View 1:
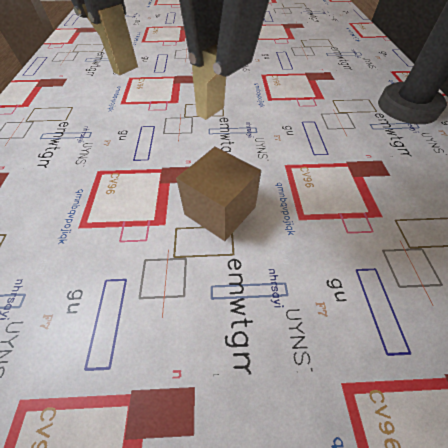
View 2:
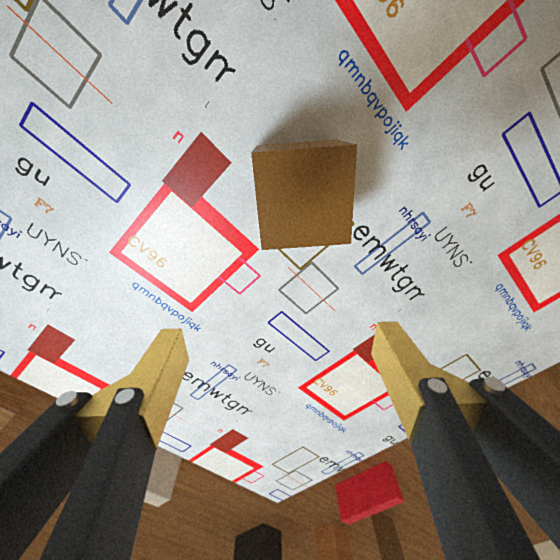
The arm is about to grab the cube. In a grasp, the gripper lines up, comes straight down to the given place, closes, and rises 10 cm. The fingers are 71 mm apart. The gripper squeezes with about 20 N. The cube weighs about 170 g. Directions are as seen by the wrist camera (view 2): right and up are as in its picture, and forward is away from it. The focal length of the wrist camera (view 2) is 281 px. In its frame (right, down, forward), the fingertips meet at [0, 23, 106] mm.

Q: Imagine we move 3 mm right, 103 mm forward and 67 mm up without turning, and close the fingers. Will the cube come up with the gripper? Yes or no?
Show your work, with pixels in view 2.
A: Open fingertips: [236, 222] and [332, 220]
Their height above the table: 22 mm
Way in: a finger hits the cube at [344, 224].
Answer: No

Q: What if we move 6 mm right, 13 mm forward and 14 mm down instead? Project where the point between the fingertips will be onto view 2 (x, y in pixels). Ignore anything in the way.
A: [293, 369]

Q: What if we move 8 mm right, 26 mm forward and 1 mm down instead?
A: [296, 332]
